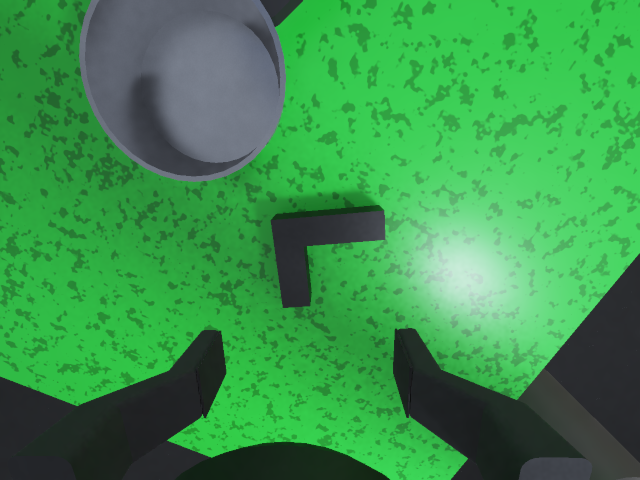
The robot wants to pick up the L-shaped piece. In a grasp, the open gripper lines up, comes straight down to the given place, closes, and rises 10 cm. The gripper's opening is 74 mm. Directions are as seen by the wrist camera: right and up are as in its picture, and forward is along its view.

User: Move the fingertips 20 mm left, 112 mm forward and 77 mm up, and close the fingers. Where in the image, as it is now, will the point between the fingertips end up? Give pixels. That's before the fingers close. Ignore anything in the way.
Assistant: [289, 204]

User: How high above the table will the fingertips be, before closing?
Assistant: 9 mm

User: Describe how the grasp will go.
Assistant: A finger hits the L-shaped piece on the way in.
